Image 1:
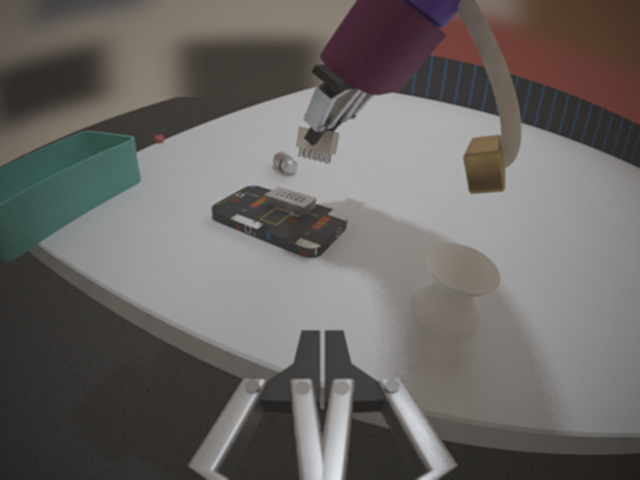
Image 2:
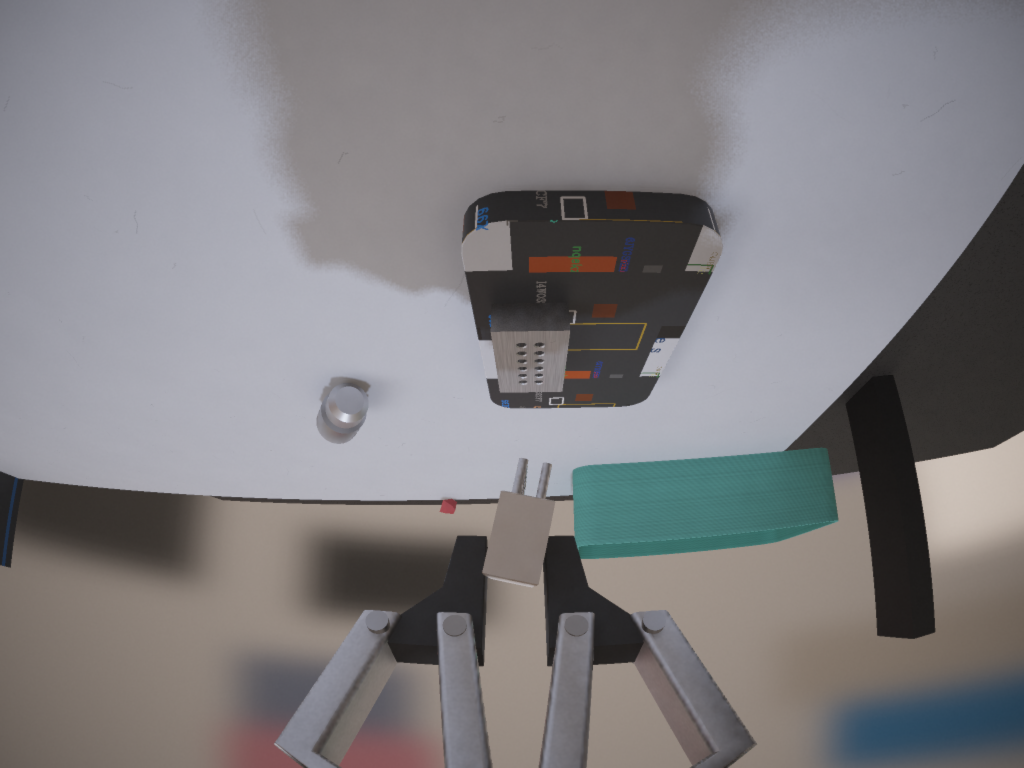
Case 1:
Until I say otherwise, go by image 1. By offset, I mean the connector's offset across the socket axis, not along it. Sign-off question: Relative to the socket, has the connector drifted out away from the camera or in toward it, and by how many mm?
In toward the camera, 11 mm
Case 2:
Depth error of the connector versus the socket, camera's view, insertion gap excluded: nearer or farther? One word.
nearer
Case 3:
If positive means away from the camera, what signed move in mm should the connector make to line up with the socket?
+11 mm
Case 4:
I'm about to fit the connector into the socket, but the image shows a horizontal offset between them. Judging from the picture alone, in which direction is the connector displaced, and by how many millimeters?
Right, 19 mm.
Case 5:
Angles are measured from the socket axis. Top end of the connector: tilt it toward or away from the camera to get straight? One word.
toward
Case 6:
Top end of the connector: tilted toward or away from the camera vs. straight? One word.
away
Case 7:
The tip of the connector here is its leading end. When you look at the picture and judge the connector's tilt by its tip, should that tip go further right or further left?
The tip should go further right.
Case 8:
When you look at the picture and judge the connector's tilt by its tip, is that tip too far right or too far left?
The tip is too far left.
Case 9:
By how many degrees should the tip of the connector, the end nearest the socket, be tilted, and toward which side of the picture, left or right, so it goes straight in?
6° to the right
